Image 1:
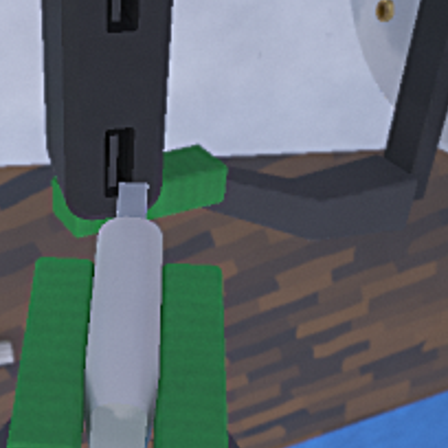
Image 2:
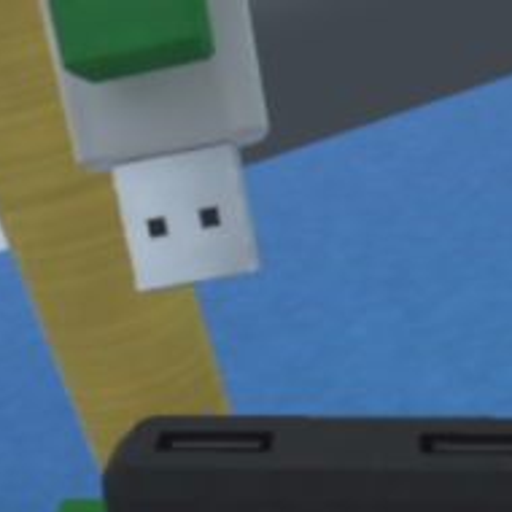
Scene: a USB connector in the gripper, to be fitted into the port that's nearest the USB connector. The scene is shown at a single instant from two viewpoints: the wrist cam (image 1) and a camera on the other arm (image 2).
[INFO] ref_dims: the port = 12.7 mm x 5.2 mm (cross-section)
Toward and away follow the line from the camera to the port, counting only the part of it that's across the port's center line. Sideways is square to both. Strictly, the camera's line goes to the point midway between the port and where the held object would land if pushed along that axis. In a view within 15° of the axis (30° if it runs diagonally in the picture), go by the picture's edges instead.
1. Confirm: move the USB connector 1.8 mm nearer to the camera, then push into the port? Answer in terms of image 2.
Not yet. Tilt the USB connector's rear end 7° to the right and 17° nearer to the camera, pivoting on its leading end. Then make that move, and push it straight in.
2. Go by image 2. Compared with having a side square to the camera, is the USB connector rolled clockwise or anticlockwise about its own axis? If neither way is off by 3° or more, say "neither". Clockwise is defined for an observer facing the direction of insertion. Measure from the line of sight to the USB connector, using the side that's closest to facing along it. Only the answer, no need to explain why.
Clockwise
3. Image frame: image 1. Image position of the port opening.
[119, 163]
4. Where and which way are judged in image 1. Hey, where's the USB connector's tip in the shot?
[131, 212]
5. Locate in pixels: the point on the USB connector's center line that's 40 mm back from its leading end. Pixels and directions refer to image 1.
[119, 405]
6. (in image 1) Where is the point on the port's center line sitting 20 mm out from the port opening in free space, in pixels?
[147, 219]
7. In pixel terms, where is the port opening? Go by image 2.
[214, 441]
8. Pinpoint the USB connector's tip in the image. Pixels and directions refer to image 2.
[199, 282]
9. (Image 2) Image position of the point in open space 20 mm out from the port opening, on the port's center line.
[198, 252]
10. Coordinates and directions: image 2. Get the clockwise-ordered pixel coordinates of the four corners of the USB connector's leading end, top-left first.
[137, 294], [254, 272], [261, 271], [148, 292]
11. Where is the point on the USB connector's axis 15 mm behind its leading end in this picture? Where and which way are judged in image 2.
[167, 120]
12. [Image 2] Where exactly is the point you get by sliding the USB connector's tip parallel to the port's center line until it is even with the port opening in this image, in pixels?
[212, 434]
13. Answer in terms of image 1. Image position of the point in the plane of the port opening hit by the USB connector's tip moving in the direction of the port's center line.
[109, 166]
